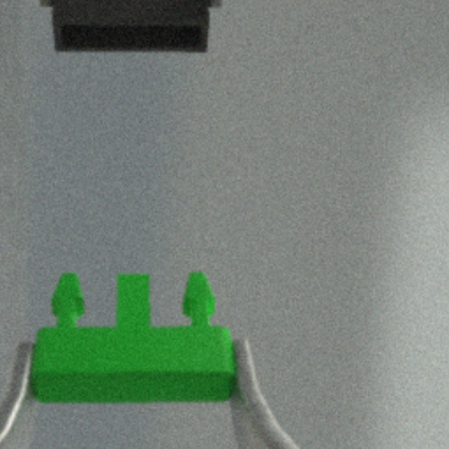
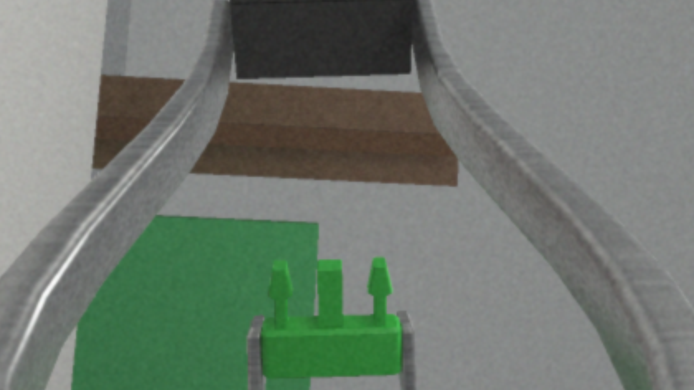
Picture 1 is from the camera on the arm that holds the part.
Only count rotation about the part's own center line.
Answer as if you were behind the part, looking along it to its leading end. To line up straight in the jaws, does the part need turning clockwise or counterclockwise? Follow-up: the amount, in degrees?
0°

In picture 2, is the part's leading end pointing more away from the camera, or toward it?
Toward

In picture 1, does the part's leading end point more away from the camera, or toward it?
Away
